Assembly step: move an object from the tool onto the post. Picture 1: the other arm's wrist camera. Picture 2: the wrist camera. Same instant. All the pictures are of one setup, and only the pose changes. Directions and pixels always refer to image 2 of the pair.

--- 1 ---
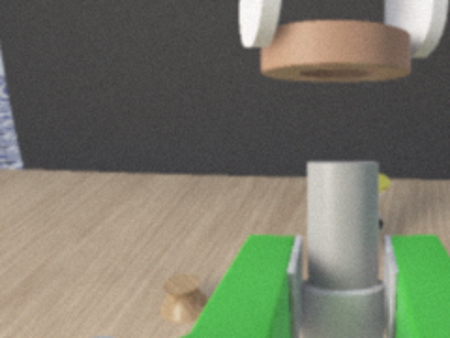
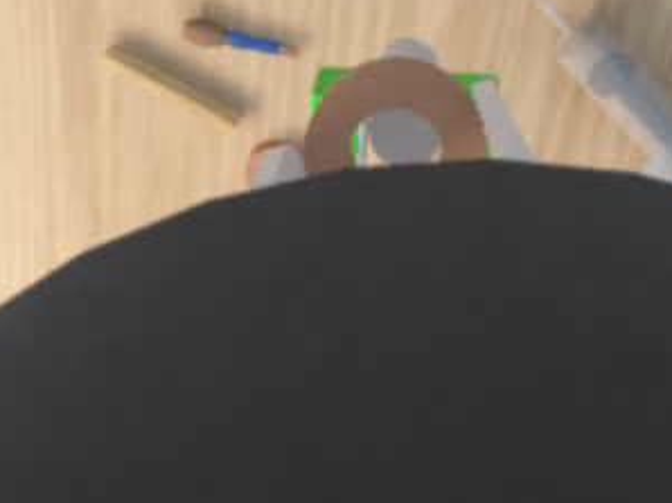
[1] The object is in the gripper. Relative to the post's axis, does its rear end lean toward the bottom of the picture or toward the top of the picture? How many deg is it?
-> 0°
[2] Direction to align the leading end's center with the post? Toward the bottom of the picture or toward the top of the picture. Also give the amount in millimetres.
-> Down, 2.1 mm
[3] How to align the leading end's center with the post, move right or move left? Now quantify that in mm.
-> Right, 1.3 mm
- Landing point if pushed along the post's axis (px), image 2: (398, 120)
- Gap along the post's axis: 17.5 mm

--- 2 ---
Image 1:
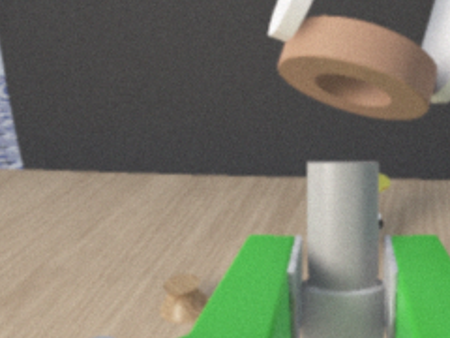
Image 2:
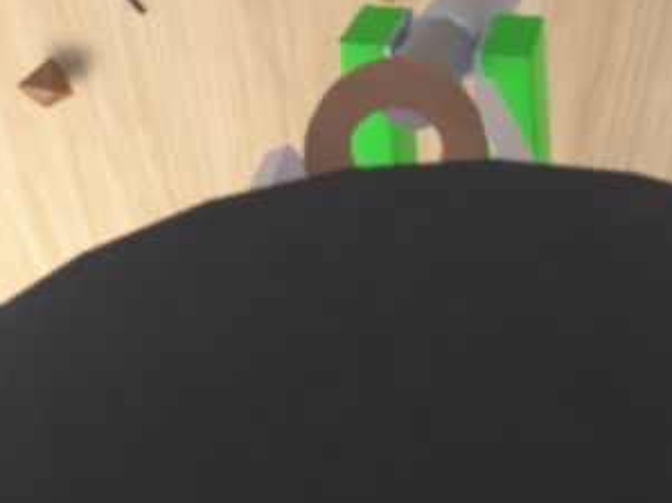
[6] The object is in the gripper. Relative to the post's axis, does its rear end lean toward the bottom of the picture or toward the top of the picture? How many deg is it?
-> Up, 13°
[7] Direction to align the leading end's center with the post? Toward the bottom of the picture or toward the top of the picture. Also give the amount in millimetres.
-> Up, 3.0 mm
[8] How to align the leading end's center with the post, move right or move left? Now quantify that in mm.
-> Left, 1.8 mm
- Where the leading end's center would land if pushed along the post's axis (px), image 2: (418, 111)
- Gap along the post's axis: 13.7 mm

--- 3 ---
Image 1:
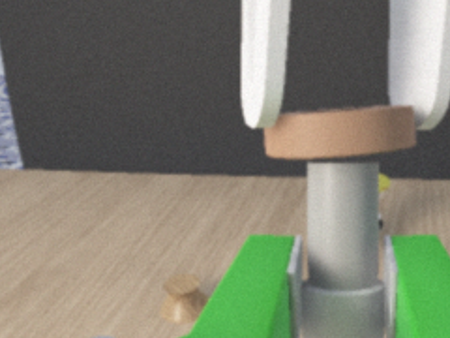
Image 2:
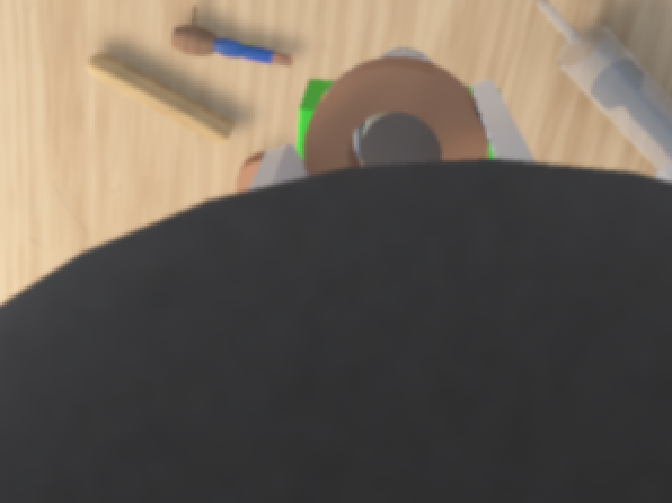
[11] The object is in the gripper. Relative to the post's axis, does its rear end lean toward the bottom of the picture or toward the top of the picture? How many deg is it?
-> Down, 5°
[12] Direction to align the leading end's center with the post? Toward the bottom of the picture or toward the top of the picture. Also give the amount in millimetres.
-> Down, 2.3 mm
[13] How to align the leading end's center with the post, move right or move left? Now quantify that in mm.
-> Right, 0.3 mm
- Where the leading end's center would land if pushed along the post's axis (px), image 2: (399, 138)
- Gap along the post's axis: 2.6 mm

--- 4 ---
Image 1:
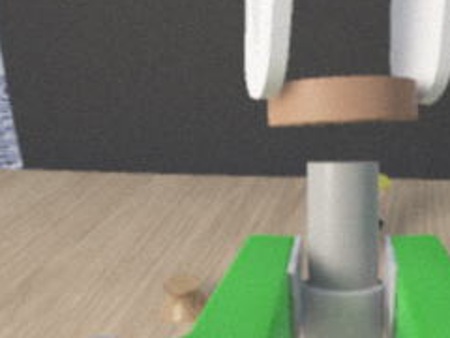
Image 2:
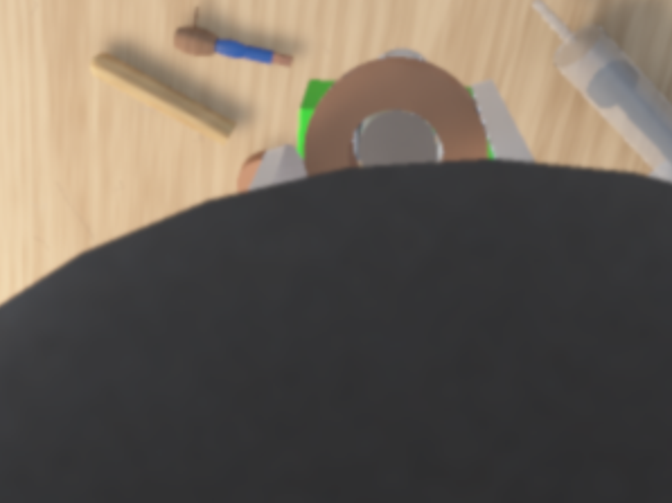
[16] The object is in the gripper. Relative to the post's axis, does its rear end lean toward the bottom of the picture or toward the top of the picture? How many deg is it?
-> Down, 1°
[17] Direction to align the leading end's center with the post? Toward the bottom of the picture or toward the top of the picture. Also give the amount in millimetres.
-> Down, 3.0 mm
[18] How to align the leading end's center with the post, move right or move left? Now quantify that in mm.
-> Left, 0.2 mm
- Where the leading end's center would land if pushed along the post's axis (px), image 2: (398, 132)
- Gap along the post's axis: 7.9 mm

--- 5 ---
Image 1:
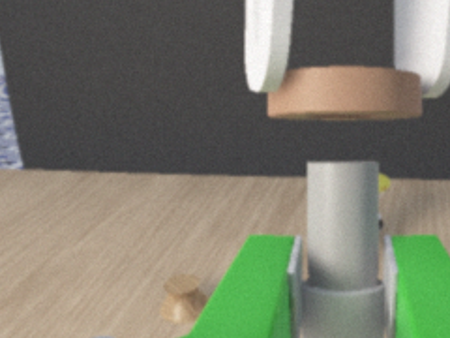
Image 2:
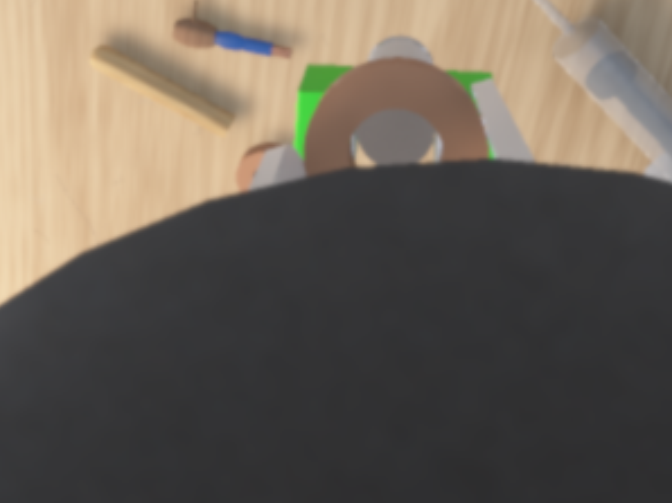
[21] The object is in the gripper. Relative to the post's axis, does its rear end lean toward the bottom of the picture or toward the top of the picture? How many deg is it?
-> 0°
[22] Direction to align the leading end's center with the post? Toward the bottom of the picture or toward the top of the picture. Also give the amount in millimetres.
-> Up, 0.2 mm
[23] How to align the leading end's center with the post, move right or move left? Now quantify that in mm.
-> Left, 0.4 mm
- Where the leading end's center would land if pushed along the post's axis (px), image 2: (397, 131)
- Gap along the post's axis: 8.9 mm
